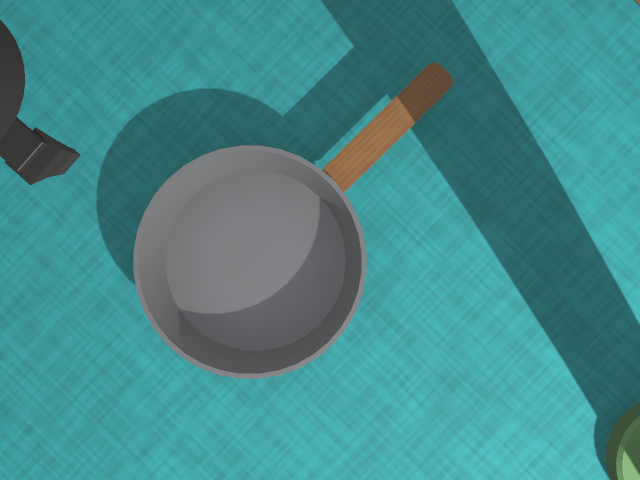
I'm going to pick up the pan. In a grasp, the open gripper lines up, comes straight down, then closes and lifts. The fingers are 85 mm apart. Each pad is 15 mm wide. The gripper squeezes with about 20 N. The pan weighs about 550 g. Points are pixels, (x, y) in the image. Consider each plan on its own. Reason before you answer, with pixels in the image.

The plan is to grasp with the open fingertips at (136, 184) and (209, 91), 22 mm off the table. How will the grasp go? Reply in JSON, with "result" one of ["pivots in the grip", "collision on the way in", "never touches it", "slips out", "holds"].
Way in: clear.
Between the pads: nothing. They close 12 mm to the side of it.
Answer: {"result": "never touches it"}

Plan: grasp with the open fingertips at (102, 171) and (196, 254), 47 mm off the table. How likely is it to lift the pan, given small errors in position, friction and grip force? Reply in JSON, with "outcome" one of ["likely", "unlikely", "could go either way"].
Way in: clear.
Between the pads: nothing. They close 5 mm short of it.
Answer: {"outcome": "unlikely"}
